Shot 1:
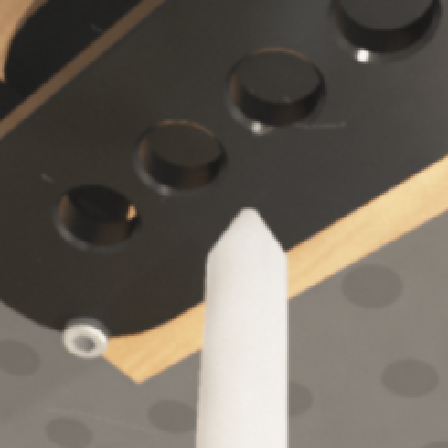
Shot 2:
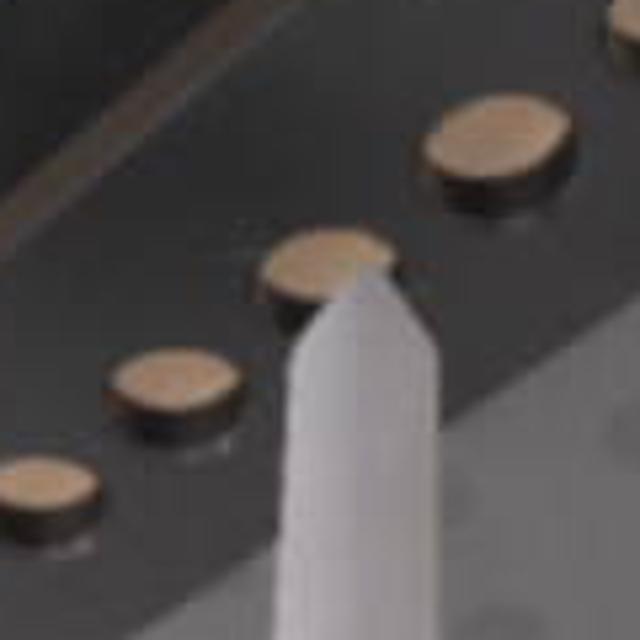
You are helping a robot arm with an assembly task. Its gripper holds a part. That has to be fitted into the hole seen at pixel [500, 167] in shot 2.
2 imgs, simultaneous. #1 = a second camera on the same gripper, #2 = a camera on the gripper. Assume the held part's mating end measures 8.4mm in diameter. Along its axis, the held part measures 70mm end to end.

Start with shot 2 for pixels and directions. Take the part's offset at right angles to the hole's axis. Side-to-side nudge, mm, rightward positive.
8.8 mm

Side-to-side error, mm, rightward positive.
-8.8 mm

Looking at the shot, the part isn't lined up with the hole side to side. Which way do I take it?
Right

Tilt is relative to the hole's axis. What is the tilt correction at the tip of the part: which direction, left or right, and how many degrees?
Left, 5°

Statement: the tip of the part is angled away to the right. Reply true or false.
true

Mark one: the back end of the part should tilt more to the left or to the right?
right
